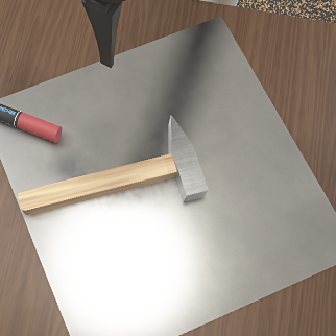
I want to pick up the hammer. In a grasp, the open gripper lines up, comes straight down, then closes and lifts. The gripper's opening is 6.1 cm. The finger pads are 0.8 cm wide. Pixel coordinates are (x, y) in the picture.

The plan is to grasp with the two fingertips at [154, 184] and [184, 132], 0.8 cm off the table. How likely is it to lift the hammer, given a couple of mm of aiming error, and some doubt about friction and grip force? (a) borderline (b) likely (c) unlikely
a
